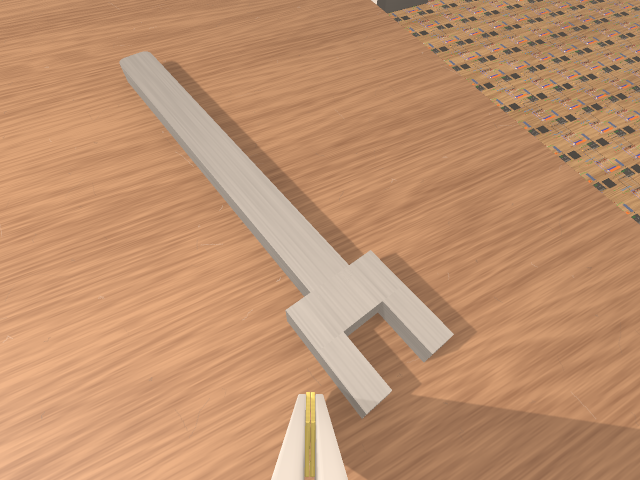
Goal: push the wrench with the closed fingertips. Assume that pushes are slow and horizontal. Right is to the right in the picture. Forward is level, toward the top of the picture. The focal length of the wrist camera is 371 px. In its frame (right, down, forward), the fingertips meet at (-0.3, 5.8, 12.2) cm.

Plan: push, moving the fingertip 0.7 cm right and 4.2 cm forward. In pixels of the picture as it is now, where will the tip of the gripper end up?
(329, 297)

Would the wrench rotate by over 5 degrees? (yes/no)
yes
